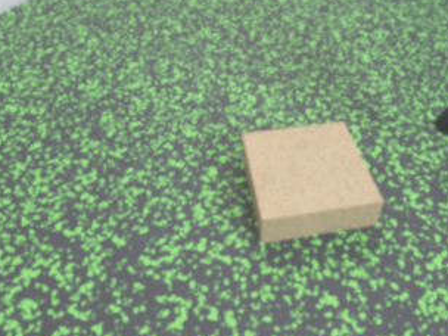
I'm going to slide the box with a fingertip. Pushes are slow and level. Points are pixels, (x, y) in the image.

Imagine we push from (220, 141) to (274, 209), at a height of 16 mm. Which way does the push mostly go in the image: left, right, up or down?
down

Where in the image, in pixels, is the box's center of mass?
(306, 177)

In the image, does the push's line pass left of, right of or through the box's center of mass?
Left of it

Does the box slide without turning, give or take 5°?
No.
